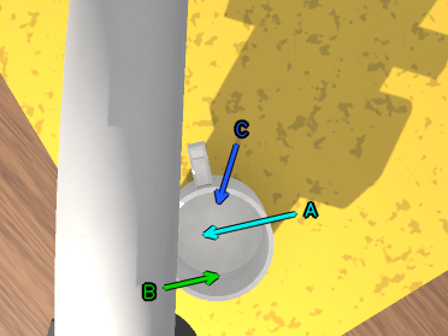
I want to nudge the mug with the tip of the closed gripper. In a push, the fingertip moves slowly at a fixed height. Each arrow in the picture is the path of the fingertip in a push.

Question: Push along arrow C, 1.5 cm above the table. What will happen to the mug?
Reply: It slides along with almost no turn.

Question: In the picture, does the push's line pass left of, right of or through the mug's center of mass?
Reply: Through it

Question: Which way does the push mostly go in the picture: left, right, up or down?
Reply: down
